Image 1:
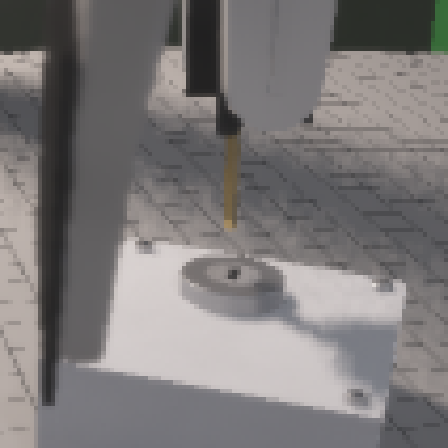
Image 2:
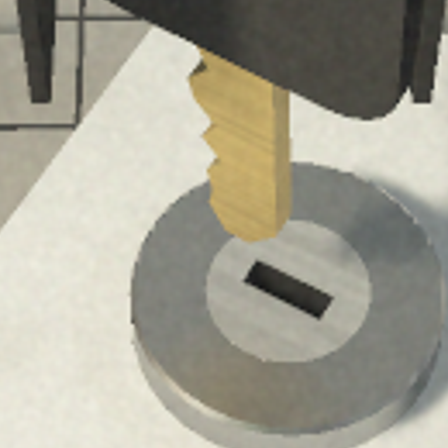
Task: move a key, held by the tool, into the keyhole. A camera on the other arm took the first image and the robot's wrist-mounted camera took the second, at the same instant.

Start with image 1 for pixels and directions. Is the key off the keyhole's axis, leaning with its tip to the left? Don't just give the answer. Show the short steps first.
Tip at x=230, y=228
20 mm back along its center line: x=233, y=142
If it were straight, that would be at x=237, y=142
The difference has a component of 4.6 px to the left
At about 4.61 px/mm, that's 4.6 / 4.61 = 1.0 mm
Its upper end leans asin(1.0 / 20) = 3° that way, so its tip points to the right
=> No

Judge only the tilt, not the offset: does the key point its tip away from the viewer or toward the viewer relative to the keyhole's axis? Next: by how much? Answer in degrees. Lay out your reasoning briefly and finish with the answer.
If it were straight, the key would be seen about 70° from end-on
It's seen about 70° from end-on
Its upper end leans 70 - 70 = 0°
=> 0°

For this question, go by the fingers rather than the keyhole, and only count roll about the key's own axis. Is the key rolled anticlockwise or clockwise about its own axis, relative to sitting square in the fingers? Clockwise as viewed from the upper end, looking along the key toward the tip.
Clockwise

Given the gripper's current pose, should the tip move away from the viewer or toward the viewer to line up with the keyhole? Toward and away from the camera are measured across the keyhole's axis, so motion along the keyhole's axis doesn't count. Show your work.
Image 1: tip at x=230, y=228, keyhole at x=233, y=274
Image 2: tip at x=245, y=226, keyhole at x=288, y=289
Let g be the gap along the axis, d the offset away from image 1's camera, and s the offset to the right in image 1
s ≈ -1.6 mm
In image 1 it looks 10.1 mm out along the axis: 0.92 g + 0.38 d = 10.1
In image 2 it looks -3.3 mm across the axis (right is positive): -0.95 d + 0.31 s = -3.3
Solving: g = 9.8 mm, d = 3.0 mm
=> Toward

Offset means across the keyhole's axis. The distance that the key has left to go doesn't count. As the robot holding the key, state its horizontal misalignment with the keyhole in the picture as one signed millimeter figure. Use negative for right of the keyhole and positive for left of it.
+1.6 mm
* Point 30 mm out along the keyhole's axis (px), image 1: x=244, y=146
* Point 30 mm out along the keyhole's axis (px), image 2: x=299, y=51
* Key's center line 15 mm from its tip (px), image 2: x=239, y=112
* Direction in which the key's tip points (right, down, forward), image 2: [0.03, 0.49, 0.87]
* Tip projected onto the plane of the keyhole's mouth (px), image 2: x=244, y=294
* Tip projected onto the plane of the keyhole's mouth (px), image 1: x=227, y=268

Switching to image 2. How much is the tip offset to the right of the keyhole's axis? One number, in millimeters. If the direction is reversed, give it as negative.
-3.3

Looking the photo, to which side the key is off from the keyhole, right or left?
Left
